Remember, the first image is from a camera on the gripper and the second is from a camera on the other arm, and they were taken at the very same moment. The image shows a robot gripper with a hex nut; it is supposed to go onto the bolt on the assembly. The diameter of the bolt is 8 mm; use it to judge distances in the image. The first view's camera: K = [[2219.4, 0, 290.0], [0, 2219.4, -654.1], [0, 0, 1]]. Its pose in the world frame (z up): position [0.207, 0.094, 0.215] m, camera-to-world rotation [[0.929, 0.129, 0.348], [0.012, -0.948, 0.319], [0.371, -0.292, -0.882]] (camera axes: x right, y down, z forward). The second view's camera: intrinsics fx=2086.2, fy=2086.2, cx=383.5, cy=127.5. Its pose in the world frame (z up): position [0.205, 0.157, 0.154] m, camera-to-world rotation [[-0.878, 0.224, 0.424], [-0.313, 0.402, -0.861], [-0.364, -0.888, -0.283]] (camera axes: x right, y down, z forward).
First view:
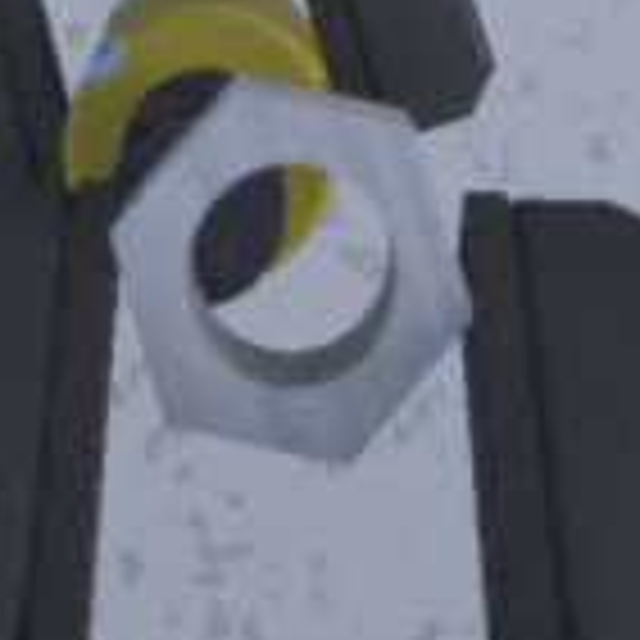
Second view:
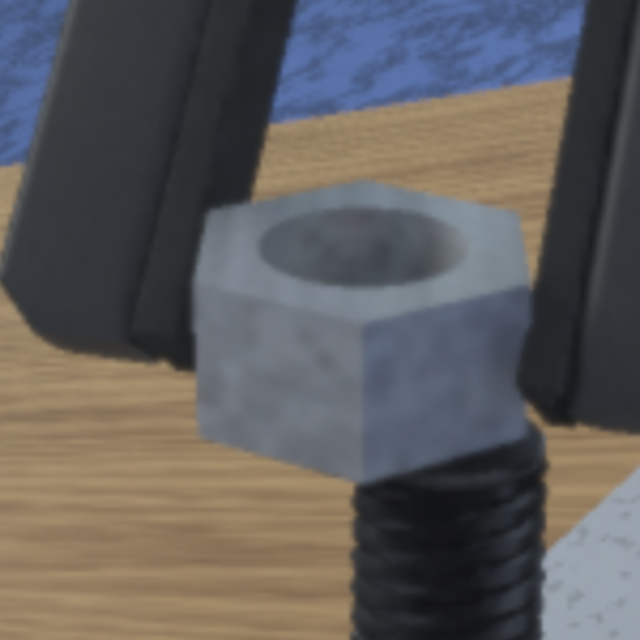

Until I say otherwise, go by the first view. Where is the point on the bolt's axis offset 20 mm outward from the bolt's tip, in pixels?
(182, 334)
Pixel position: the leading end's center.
(289, 245)
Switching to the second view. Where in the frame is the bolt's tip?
(450, 435)
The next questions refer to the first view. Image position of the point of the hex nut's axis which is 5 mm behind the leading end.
(291, 266)
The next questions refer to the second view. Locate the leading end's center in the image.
(362, 400)
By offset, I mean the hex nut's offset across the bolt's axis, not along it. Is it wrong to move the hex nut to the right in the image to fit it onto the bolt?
No
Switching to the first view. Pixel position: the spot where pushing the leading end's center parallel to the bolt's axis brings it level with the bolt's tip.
(289, 243)
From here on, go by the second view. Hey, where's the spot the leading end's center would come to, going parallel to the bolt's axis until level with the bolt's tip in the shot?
(362, 410)
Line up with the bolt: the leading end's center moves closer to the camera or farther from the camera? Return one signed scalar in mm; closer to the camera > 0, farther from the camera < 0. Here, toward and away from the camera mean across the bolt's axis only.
2.2
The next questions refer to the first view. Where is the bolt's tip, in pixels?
(195, 216)
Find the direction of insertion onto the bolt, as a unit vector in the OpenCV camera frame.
[-0.02, 0.18, 0.98]
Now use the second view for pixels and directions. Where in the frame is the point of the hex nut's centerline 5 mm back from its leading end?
(362, 287)
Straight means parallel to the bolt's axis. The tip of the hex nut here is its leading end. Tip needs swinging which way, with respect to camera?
Toward the camera.
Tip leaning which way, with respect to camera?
Away from the camera.
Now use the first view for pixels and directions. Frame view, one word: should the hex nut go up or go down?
up
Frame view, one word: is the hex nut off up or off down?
down
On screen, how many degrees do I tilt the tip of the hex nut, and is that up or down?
2°, up
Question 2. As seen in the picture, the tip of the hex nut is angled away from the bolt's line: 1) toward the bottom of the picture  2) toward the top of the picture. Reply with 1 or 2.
1
